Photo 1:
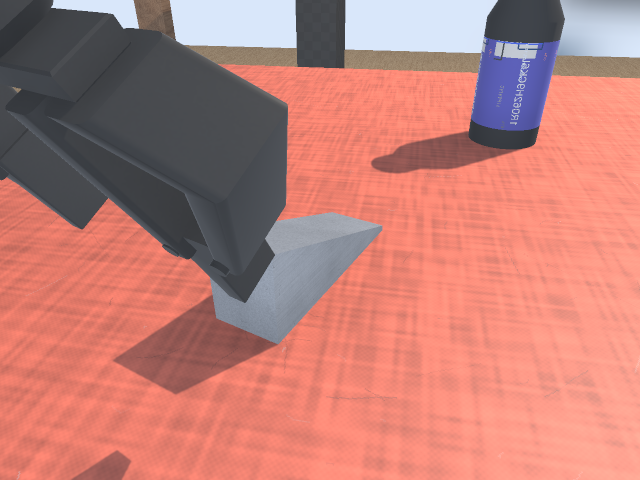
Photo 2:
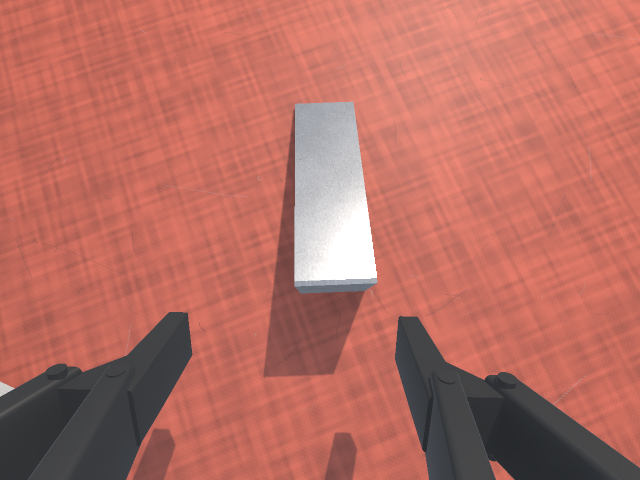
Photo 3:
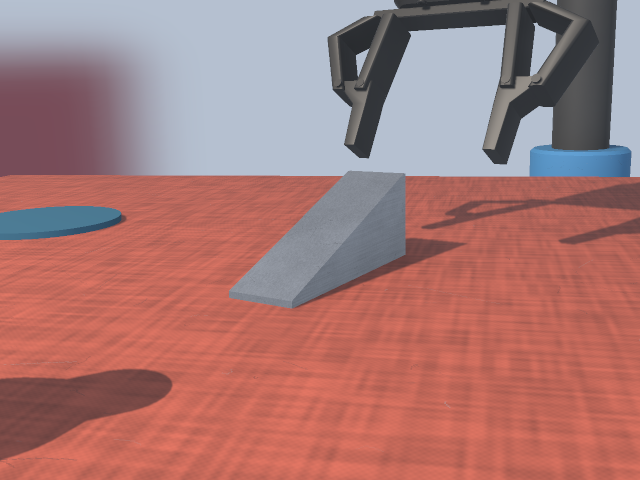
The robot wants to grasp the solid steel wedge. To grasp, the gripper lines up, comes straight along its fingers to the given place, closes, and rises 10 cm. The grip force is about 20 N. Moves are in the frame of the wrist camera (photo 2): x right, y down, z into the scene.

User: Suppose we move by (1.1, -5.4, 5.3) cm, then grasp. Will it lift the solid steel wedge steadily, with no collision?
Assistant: Yes
